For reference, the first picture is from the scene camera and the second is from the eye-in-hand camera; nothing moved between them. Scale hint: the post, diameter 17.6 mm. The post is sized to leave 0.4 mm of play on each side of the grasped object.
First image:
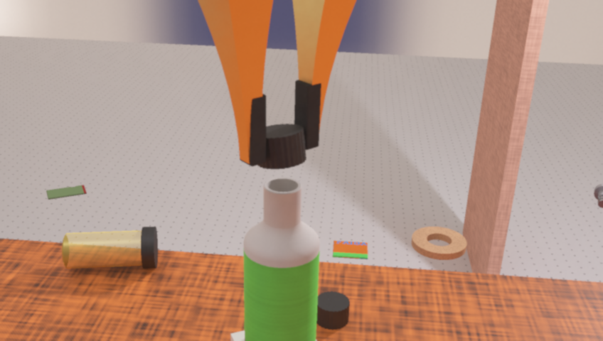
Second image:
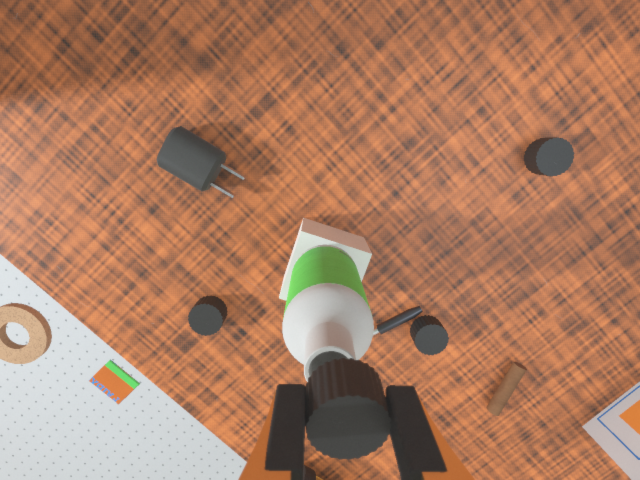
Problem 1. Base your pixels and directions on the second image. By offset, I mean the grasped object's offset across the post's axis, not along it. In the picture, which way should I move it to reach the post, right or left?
left
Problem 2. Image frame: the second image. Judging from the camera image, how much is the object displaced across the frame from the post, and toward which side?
3.5 mm toward the right
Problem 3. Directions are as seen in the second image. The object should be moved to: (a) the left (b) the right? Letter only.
a
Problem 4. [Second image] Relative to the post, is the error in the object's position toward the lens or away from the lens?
Toward the lens
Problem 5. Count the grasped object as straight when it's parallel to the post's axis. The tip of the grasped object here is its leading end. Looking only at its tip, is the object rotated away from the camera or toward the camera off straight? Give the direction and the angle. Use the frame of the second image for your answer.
Toward the camera, 8.7°
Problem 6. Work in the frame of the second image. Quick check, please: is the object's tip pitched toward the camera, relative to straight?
Yes
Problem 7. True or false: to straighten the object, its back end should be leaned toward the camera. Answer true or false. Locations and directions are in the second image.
true
